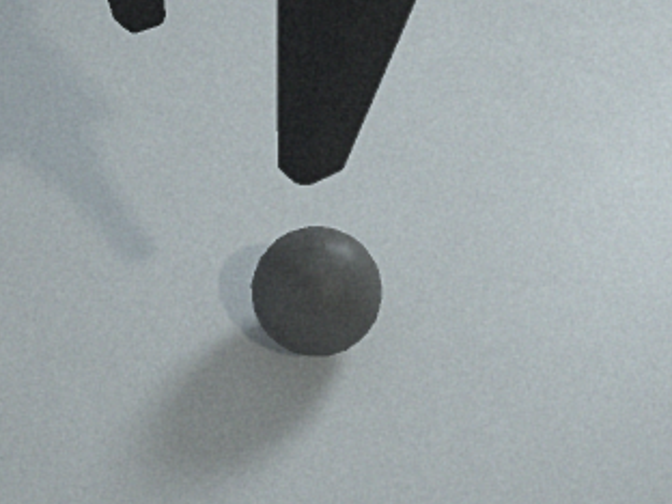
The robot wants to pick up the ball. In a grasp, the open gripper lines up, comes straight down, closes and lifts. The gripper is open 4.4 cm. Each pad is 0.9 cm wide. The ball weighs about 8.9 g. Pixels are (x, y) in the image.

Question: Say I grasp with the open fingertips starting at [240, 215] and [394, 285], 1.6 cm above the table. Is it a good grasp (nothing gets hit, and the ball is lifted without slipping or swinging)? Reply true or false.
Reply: false
